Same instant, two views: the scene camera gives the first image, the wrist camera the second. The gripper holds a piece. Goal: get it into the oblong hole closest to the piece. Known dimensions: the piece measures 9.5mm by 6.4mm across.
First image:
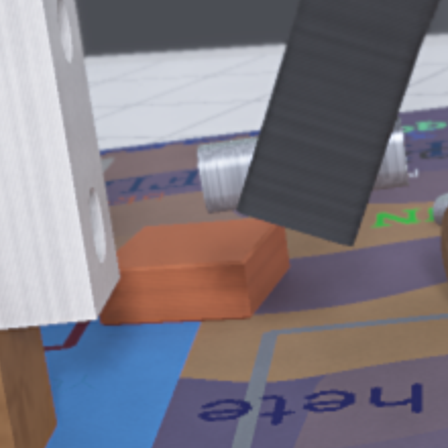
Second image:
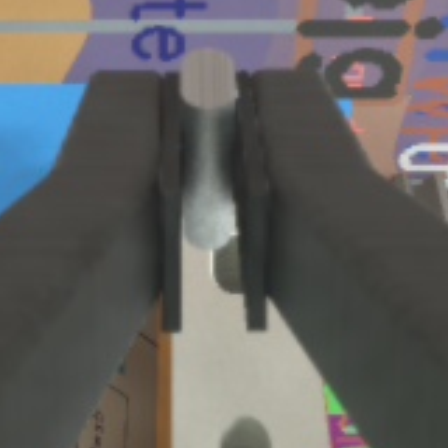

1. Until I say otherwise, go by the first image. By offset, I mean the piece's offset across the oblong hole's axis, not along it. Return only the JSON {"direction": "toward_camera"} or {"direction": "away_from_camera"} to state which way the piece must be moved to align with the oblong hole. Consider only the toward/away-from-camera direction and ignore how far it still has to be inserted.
{"direction": "toward_camera"}
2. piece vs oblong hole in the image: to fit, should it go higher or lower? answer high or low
low
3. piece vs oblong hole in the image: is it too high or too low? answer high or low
high
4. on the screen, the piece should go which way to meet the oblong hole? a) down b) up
a
